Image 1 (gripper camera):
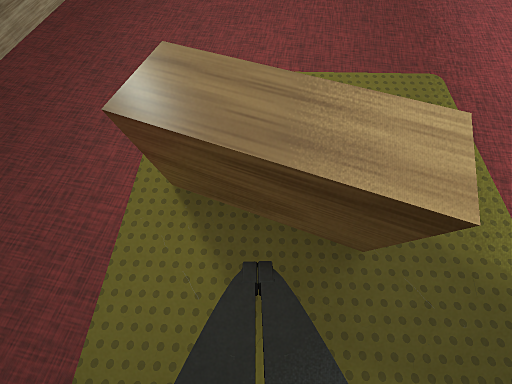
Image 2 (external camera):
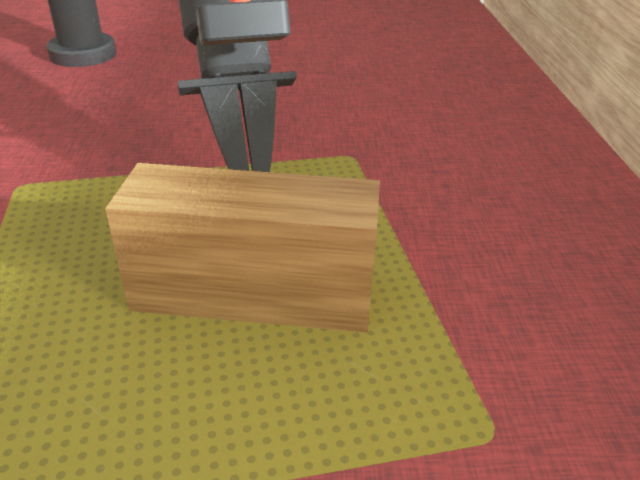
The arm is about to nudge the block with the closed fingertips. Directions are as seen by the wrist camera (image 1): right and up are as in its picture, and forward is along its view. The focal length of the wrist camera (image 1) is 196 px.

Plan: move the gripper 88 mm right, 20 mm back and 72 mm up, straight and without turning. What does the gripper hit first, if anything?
The block

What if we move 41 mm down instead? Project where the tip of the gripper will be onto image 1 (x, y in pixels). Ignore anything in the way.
[257, 336]
